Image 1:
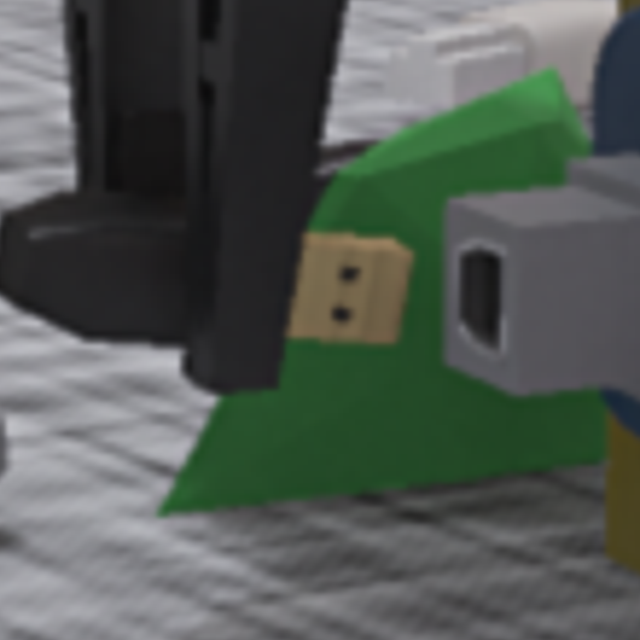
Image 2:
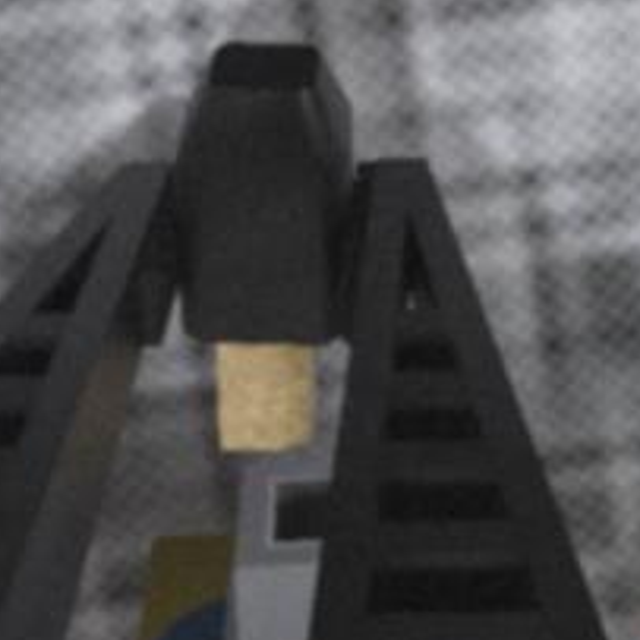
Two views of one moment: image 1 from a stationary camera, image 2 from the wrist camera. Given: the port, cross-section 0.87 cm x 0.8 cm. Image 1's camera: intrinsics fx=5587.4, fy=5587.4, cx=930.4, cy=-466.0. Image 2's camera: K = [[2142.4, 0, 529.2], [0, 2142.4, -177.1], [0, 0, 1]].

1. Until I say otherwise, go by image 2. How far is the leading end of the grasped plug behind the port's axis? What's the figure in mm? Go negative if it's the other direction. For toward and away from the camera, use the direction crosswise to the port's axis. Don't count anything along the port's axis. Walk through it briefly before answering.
Image 2: tip at [269, 418], port at [320, 509]
Image 1: tip at [389, 287], port at [481, 295]
Let g be the gap along the axis, d the offset away from image 2's camera, and s the offset to the right in image 2
s ≈ -4.0 mm
In image 2 it looks 7.6 mm out along the axis: 0.82 g + 0.57 d + 0.01 s = 7.6
In image 1 it looks -1.5 mm across the axis (down is positive): 0.98 d - 0.18 s = -1.5
Solving: g = 10.9 mm, d = -2.3 mm
Final answer: -2.3
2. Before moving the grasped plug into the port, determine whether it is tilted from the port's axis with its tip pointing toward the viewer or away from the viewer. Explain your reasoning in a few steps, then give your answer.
If it were straight, the grasped plug would be seen about 57° from end-on
It's seen about 49° from end-on
Its back end leans 57 - 49 = 8° toward the viewer, so its tip points away from the viewer
Final answer: away
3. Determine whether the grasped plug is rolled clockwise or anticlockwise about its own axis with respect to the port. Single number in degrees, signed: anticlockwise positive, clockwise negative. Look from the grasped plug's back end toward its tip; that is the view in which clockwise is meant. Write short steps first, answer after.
Across its tip, its midline runs from [226, 417] to [313, 419]
Matched to the port, that would run from [225, 419] to [313, 418]
So it's rolled about 4° clockwise
Final answer: -4
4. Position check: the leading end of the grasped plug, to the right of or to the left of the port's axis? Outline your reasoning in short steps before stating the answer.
Tip at [269, 418], port at [320, 509]
Gap along the axis ≈ 10.9 mm
Pushed straight in, it lands at [275, 529]
Its miss has a component of 46.3 px to the left
Scale that way ≈ 11.7 px/mm
Offset = 46.3 / 11.7 = 4.0 mm
Final answer: left
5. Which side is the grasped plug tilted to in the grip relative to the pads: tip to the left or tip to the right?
left
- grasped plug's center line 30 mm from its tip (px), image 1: [63, 263]
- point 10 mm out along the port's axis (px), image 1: [378, 306]
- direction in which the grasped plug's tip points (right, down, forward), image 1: [0.86, 0.13, 0.50]
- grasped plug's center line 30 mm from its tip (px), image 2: [265, 119]
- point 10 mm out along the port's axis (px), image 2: [316, 409]
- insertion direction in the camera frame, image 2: [0.01, 0.95, 0.30]
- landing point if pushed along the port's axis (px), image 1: [502, 276]
